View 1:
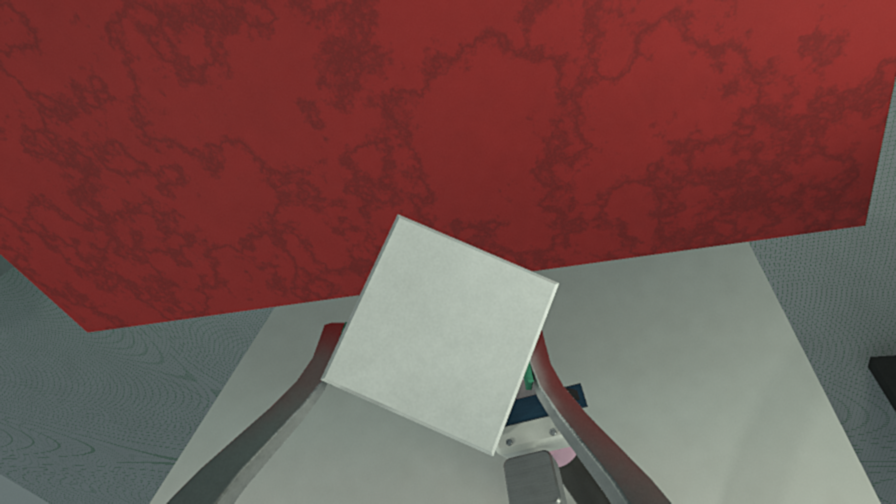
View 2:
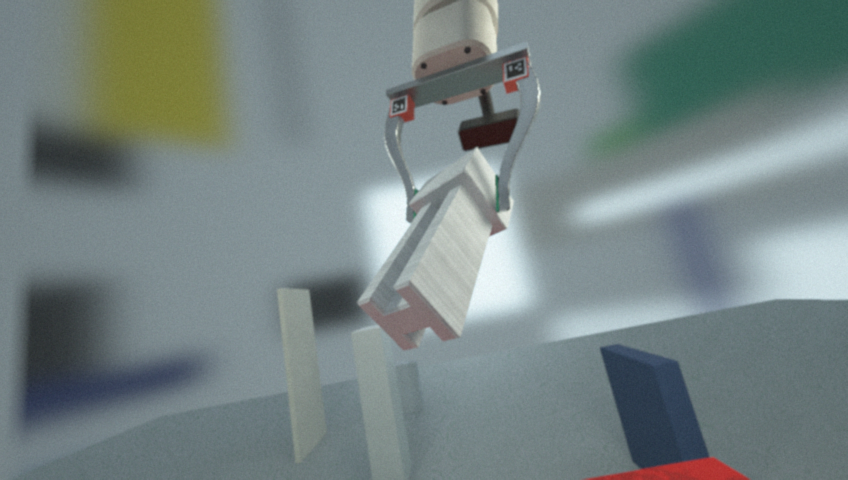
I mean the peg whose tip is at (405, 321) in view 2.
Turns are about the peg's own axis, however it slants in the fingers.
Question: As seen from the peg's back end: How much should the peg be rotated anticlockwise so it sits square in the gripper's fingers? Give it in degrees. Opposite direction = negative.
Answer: 22

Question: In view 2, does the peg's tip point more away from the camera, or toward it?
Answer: Toward

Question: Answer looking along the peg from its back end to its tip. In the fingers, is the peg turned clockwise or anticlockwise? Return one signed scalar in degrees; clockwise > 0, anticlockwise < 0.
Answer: 22
